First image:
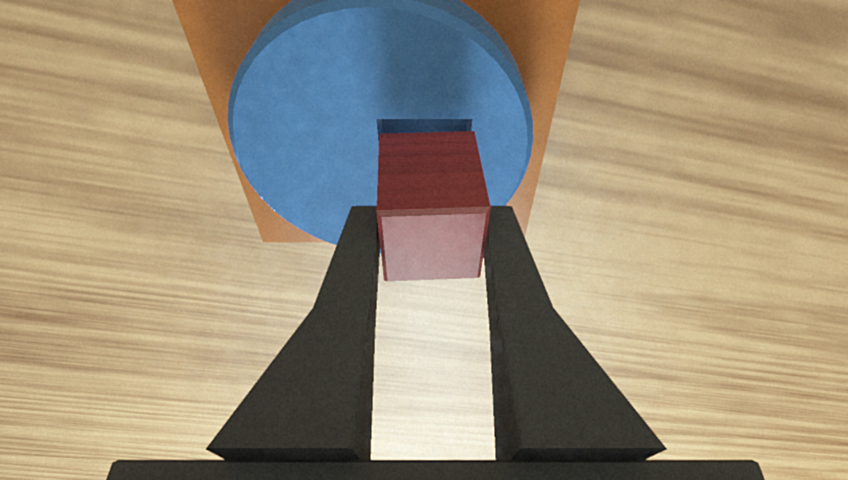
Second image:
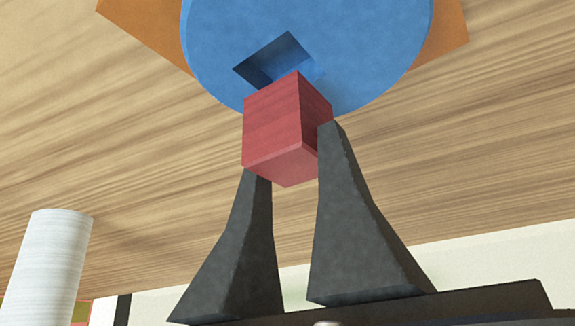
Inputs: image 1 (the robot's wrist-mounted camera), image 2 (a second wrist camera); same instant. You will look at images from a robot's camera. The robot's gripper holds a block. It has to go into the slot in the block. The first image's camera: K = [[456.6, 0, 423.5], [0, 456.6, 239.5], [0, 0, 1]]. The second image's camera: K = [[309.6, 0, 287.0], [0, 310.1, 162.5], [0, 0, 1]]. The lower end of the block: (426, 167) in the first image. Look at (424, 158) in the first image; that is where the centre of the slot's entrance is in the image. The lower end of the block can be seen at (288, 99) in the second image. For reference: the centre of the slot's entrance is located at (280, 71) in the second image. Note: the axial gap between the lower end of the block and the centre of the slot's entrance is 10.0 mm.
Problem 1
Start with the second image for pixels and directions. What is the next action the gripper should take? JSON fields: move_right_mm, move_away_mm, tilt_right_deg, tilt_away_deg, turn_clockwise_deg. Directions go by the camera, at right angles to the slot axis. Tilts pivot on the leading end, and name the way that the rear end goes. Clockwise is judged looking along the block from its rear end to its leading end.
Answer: {"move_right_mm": -1.9, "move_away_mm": -4.0, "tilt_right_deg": 3, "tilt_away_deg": -1, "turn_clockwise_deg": 0}
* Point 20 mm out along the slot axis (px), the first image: (424, 207)
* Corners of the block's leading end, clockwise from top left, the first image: (383, 134), (469, 132), (464, 196), (388, 199)
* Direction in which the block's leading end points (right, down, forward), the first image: [-0.05, -0.73, 0.68]
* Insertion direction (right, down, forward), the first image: [0.00, -0.73, 0.69]
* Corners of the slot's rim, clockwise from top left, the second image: (231, 68), (288, 30), (326, 74), (274, 103)
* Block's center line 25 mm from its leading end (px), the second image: (291, 162)
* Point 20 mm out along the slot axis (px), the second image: (284, 116)
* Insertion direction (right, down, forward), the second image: [-0.08, -0.87, 0.48]
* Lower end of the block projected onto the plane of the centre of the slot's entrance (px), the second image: (286, 79)
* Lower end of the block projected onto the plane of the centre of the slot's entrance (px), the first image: (426, 144)
